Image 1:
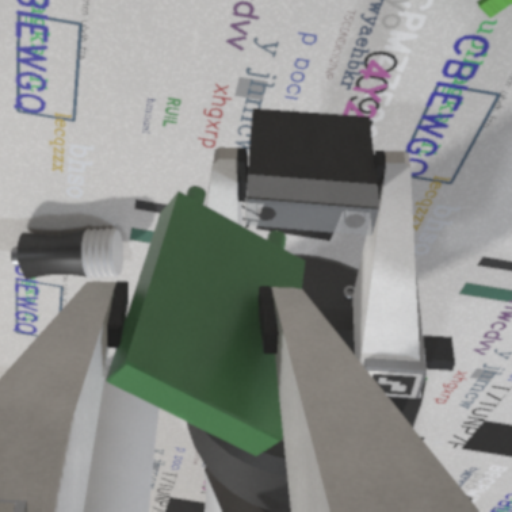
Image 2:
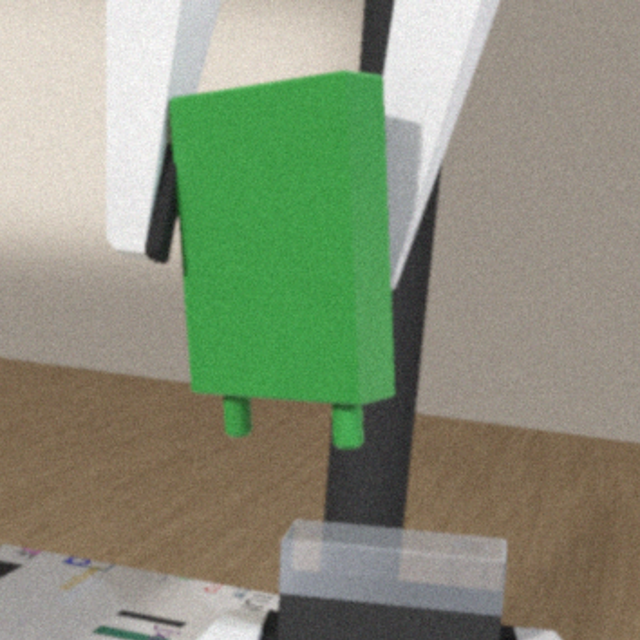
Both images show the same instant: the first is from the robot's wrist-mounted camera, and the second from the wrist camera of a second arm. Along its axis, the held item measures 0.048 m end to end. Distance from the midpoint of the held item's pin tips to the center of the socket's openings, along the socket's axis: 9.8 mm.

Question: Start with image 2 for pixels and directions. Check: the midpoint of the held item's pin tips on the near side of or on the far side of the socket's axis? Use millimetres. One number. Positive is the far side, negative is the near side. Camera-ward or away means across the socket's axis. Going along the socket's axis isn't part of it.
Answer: +11
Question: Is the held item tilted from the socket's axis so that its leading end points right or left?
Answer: right
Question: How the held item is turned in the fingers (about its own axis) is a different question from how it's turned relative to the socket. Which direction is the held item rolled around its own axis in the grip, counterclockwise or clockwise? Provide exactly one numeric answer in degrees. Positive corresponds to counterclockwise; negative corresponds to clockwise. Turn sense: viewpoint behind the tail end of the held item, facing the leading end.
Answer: -28
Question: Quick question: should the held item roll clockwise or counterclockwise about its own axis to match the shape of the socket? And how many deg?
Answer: counterclockwise, 28°
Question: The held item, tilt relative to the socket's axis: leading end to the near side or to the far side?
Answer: near side
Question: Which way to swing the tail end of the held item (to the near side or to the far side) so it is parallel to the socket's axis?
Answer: near side
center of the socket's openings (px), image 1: (310, 217)
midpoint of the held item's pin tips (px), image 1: (237, 213)
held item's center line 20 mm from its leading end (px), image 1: (221, 285)
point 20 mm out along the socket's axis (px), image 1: (311, 287)
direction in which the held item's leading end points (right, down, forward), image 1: [0.22, -0.65, 0.72]
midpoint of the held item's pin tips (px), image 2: (291, 441)
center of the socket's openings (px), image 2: (395, 538)
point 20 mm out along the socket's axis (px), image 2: (406, 389)
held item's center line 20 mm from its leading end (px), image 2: (283, 298)
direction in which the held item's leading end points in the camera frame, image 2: [0.05, 0.98, 0.21]
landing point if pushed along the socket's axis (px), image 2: (289, 507)
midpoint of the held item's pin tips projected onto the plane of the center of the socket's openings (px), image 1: (240, 181)
